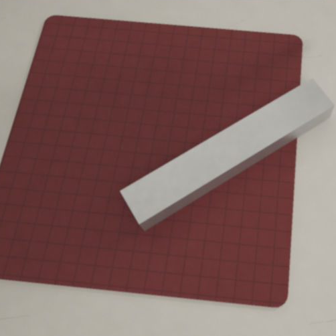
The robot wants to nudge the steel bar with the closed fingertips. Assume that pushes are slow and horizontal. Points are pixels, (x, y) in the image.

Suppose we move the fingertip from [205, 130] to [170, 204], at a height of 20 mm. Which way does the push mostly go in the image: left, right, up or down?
down

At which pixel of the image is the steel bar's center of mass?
[231, 151]

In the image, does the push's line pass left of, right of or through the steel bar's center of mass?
Left of it

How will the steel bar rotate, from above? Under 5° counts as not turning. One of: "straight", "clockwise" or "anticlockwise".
anticlockwise
